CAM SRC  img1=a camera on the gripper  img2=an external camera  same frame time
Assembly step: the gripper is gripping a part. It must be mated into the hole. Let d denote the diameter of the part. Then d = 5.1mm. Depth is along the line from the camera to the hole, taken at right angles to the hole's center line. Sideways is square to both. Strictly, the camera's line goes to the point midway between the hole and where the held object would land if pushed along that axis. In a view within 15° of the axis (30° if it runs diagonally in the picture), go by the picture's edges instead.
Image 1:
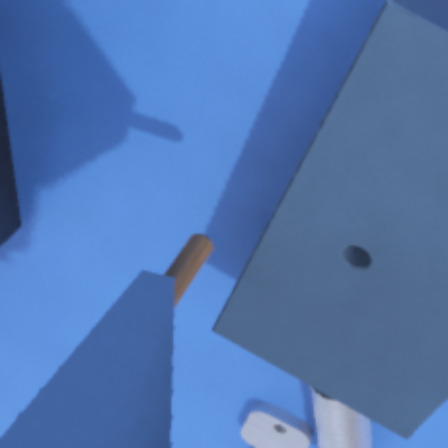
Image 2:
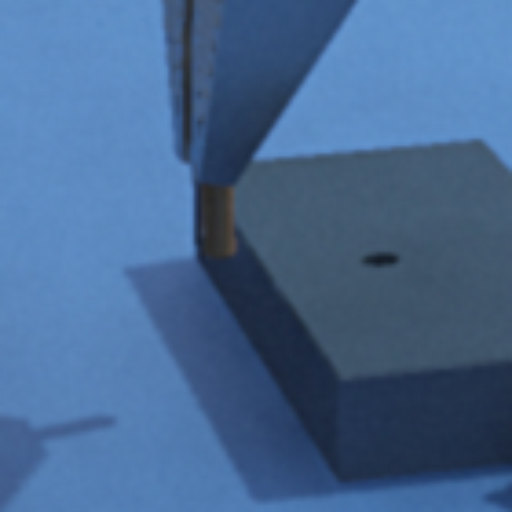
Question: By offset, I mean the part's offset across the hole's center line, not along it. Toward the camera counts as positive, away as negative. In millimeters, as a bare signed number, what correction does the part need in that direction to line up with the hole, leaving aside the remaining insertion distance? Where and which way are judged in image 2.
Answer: -15.5
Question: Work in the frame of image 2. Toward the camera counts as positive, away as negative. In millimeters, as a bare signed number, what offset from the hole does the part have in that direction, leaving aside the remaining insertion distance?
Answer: 15.5
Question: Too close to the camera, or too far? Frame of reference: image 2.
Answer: Too close.
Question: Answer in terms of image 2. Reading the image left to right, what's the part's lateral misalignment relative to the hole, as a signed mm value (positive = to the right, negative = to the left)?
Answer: -25.4 mm
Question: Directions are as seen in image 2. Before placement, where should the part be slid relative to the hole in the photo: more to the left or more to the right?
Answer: It should be slid more to the right.
